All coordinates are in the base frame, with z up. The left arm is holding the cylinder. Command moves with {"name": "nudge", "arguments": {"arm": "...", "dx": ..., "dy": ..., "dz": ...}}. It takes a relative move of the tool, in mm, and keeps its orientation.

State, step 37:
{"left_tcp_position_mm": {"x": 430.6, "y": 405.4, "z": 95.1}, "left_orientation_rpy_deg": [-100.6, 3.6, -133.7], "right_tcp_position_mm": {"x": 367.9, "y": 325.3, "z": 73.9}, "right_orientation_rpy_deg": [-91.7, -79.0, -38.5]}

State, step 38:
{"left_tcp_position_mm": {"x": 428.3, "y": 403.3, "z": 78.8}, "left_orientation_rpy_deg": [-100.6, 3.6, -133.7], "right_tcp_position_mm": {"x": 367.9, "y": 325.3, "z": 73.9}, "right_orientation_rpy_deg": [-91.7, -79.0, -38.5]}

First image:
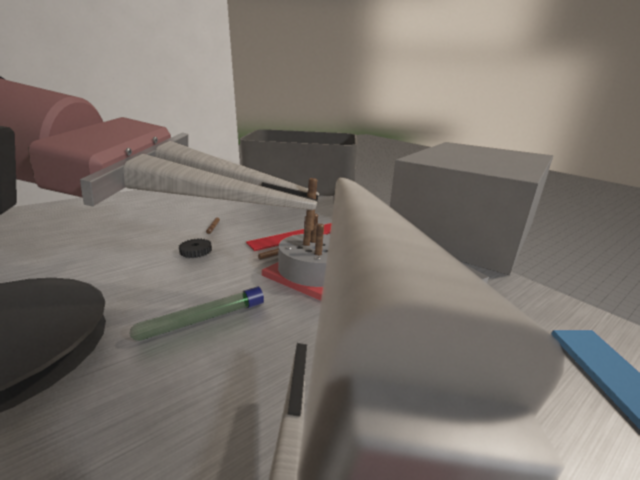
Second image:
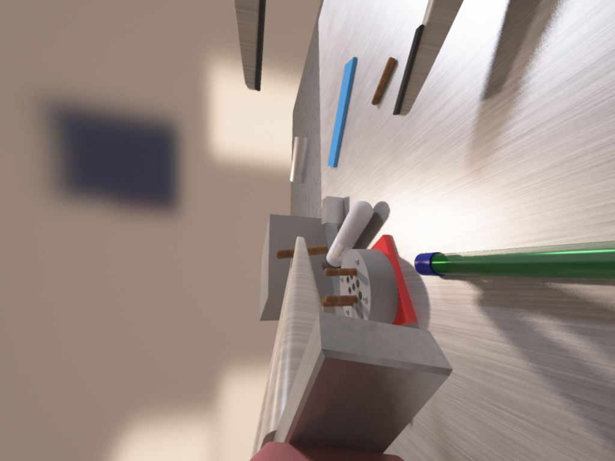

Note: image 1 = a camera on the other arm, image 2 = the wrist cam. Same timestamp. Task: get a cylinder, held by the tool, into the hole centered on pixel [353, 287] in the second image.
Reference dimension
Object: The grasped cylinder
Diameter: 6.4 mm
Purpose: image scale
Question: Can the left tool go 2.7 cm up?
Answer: {"name": "nudge", "arguments": {"arm": "left", "dx": 0.0, "dy": 0.0, "dz": 27.0}}
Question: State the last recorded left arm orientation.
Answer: [-100.6, 3.6, -133.7]
